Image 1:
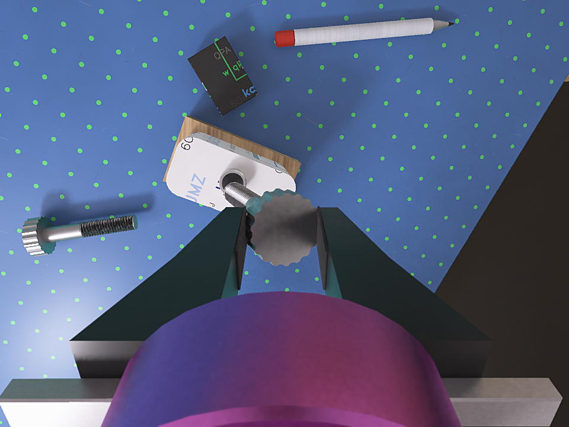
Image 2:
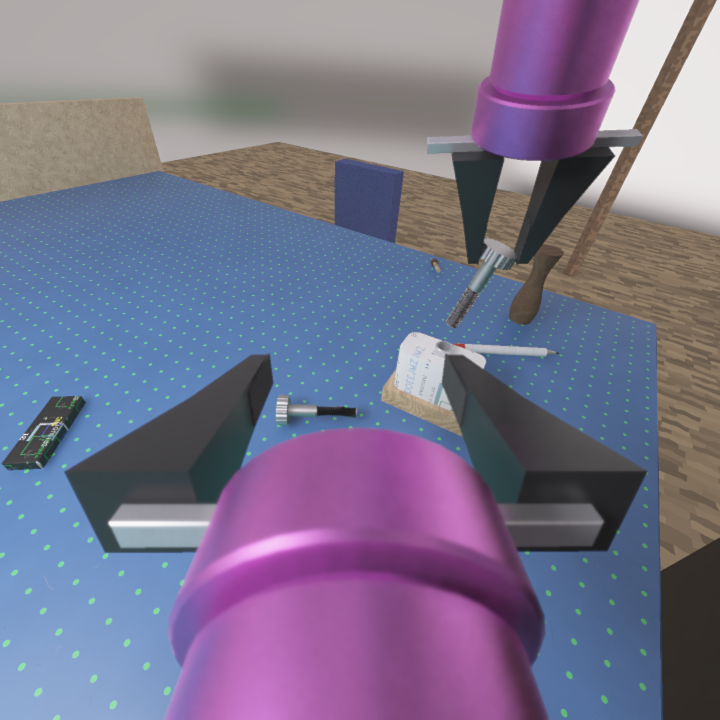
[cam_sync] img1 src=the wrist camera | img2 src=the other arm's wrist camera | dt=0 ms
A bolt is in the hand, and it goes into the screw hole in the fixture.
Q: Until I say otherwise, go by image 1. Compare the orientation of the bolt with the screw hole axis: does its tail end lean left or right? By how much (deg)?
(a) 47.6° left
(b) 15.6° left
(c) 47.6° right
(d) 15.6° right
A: d
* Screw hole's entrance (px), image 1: (232, 183)
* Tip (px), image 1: (233, 192)
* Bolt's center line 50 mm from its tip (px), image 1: (264, 214)
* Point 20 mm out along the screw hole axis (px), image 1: (232, 190)
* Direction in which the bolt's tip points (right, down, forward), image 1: [-0.38, -0.24, 0.89]
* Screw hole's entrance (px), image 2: (444, 346)
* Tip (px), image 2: (451, 324)
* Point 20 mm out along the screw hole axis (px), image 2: (449, 328)
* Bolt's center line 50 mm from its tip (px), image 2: (482, 276)
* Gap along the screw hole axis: 24.9 mm
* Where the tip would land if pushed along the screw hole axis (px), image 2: (445, 346)
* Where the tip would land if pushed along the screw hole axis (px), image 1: (234, 183)
